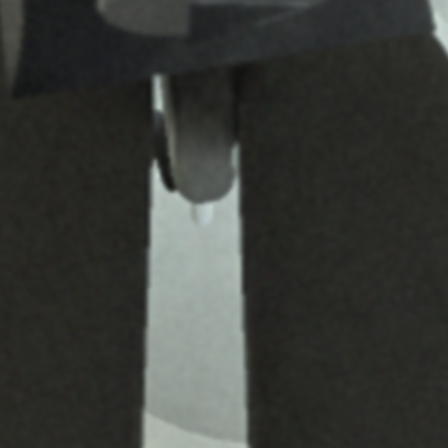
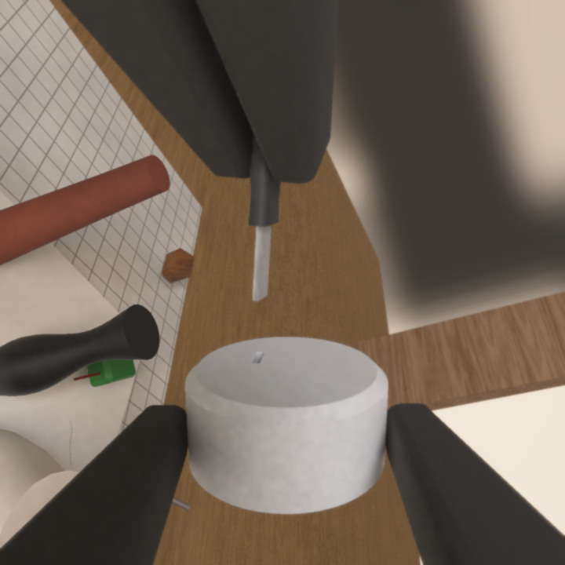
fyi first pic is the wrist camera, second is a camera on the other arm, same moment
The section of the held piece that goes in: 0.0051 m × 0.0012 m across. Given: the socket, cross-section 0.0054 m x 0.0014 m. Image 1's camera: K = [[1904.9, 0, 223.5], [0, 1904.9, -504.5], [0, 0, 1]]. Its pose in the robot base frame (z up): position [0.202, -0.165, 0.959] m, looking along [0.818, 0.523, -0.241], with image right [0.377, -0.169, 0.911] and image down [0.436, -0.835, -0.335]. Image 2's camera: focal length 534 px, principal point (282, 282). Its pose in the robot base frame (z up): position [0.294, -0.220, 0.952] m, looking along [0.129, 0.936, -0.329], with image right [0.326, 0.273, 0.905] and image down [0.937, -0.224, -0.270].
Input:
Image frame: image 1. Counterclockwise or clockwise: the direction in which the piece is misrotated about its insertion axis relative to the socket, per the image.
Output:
clockwise
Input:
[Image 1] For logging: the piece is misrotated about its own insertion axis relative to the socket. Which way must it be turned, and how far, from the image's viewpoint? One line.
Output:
counterclockwise 9.9 degrees
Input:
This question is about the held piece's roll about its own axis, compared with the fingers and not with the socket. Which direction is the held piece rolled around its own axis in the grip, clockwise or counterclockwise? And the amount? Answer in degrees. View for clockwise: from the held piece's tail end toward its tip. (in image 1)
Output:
Counterclockwise, 8.9°
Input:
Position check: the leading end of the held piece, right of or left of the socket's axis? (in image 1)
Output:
Right
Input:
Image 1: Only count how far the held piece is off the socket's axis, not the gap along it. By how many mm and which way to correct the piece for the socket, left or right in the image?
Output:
3 mm left
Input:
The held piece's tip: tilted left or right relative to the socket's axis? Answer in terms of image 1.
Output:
Left
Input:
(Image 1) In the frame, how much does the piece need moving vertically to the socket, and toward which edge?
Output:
5 mm, toward the top edge
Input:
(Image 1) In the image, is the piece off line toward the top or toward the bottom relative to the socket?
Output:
Toward the bottom
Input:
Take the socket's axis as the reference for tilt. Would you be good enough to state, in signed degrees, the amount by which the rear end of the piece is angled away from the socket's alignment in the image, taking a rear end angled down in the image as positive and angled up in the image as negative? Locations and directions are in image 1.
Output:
-1.7°
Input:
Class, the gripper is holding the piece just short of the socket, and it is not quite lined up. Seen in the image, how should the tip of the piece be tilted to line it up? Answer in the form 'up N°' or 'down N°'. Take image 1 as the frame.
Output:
up 1.7°
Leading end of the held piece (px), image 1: (196, 179)
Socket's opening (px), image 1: (162, 148)
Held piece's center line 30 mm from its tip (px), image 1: (194, 7)
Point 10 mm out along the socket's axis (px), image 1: (149, 109)
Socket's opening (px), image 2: (258, 357)
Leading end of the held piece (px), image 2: (259, 297)
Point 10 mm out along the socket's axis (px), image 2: (257, 303)
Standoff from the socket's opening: 12 mm
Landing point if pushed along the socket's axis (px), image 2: (261, 369)
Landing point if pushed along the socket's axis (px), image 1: (209, 222)
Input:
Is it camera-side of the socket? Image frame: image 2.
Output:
Yes.
